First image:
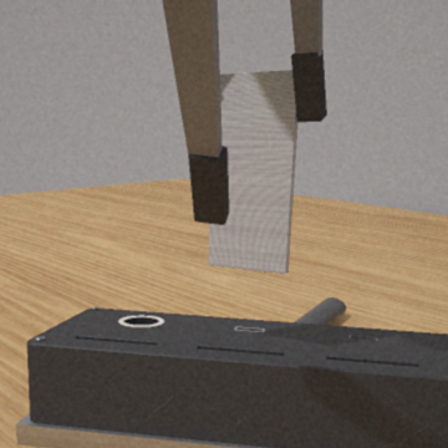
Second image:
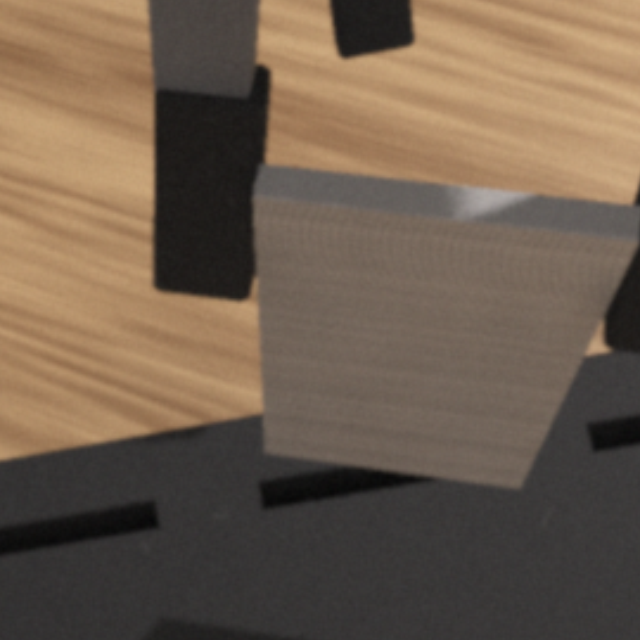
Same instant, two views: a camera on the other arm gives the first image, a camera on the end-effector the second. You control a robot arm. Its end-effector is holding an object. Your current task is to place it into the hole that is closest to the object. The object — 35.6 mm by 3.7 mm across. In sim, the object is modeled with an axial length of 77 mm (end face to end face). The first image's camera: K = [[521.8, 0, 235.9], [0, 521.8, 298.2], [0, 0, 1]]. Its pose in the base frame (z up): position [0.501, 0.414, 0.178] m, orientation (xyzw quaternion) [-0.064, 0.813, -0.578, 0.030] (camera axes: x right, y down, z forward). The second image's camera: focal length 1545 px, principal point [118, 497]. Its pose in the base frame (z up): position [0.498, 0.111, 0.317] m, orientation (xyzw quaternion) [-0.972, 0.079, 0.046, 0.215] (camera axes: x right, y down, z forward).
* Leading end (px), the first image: [247, 269]
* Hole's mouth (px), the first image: [240, 350]
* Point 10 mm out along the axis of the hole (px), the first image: [241, 327]
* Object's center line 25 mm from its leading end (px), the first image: [250, 208]
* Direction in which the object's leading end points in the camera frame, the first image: [-0.04, 0.98, 0.20]
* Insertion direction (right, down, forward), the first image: [-0.04, 0.98, 0.20]
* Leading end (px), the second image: [392, 459]
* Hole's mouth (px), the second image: [371, 476]
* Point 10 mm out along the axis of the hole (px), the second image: [374, 457]
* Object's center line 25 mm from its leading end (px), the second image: [405, 397]
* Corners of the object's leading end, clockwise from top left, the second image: [268, 429], [522, 464], [519, 489], [264, 454]
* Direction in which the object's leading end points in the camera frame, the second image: [0.11, 0.29, 0.95]
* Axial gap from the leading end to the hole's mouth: 33.3 mm
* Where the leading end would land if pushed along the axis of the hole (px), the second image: [379, 523]
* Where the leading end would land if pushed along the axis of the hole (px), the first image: [243, 344]
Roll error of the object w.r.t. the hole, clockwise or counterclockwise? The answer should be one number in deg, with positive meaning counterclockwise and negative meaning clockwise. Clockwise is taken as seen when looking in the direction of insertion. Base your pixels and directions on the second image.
-19
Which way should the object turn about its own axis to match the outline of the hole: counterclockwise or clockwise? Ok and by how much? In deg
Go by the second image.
19° counterclockwise
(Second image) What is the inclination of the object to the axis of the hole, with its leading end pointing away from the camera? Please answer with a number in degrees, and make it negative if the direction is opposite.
0
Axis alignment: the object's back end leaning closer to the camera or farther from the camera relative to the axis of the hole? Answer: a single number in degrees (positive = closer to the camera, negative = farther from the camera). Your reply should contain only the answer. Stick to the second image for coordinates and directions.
0
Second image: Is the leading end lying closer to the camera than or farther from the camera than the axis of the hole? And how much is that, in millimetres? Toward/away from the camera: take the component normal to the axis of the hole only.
7.7 mm closer
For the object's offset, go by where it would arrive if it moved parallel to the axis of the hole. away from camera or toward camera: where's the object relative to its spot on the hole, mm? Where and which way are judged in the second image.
toward camera, 7.7 mm
